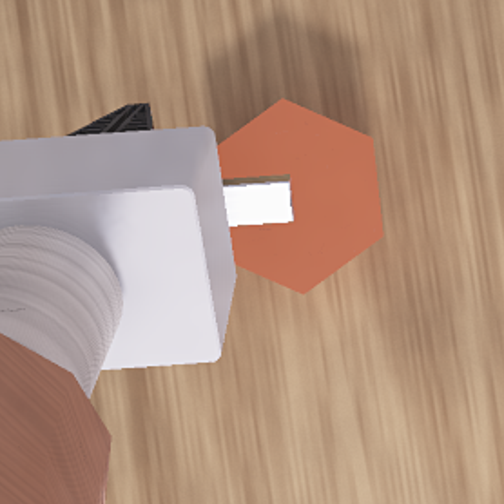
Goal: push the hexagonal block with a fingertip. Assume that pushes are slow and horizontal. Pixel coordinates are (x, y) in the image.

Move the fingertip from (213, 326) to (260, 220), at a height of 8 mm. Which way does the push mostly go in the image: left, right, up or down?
up

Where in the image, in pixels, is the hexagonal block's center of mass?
(296, 197)

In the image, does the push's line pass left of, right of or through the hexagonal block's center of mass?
Left of it

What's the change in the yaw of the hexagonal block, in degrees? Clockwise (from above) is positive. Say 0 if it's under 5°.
13
